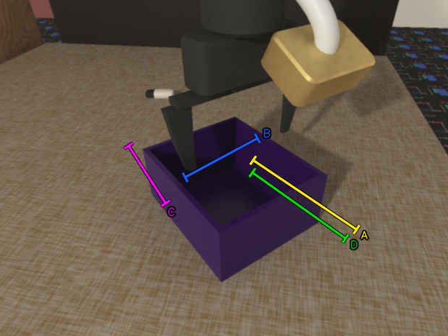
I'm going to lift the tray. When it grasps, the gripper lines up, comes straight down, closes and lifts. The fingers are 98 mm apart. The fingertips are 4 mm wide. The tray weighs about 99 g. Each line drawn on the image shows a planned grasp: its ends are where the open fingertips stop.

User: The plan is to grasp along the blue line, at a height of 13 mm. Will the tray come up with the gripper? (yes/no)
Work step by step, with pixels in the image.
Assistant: Open fingertips: [185, 177] and [257, 138]
Way in: clear.
The fingers overlap it by 37 mm from their tips.
Width at the pads: 3 mm
Once gripped, the pads press on it head-on.
Weight: about 99 g
Center of mass: [229, 191], 65 mm horizontally from the middle of where it's gripped
The pads can hold that.
Answer: yes
